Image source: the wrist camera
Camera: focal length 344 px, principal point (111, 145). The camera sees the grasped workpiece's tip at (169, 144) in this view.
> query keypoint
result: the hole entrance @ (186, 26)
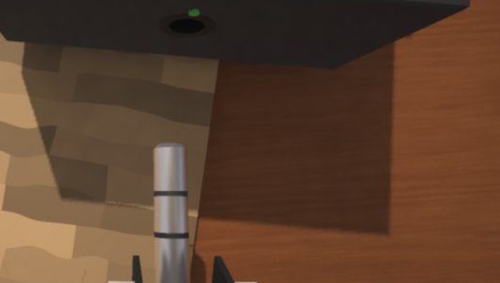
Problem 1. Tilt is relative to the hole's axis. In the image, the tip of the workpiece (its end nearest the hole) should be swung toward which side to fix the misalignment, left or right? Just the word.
right
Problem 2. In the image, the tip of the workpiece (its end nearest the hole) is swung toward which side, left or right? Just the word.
left
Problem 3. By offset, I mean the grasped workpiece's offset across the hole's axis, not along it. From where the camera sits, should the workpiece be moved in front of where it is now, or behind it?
behind
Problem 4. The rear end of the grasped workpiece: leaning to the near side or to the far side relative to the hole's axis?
Near side
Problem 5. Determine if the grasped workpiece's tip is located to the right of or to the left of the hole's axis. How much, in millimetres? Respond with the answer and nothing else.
1.6 mm left
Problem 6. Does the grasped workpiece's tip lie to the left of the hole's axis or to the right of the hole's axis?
Left
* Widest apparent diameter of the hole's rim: 36 px
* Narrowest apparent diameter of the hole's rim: 15 px
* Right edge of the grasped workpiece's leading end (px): (181, 144)
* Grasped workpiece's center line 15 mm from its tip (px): (171, 223)
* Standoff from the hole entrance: 24.3 mm
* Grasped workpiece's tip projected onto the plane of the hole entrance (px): (178, 24)
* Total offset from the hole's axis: 1.8 mm
